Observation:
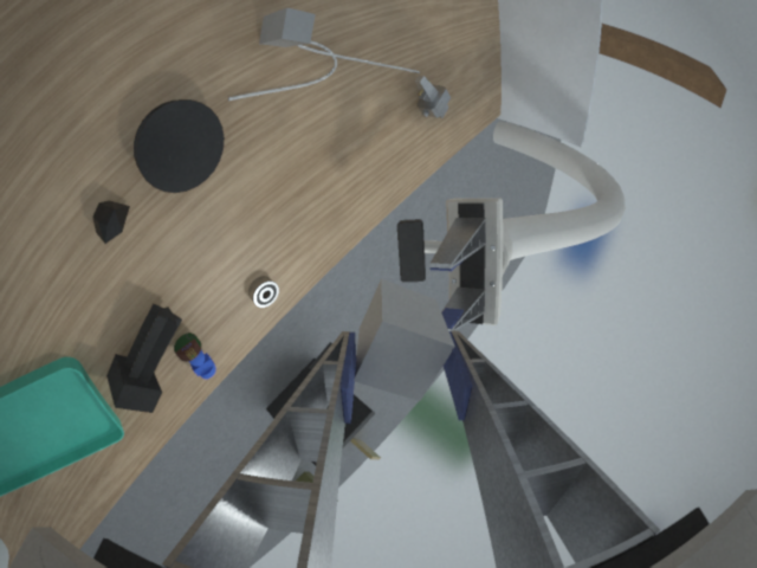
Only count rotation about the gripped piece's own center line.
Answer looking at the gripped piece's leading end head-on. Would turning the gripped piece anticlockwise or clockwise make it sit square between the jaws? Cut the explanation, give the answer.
Clockwise

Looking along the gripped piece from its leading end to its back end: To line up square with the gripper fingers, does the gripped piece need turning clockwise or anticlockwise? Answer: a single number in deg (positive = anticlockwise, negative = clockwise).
-22

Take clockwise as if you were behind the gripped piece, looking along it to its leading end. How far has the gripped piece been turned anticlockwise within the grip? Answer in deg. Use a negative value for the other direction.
-22
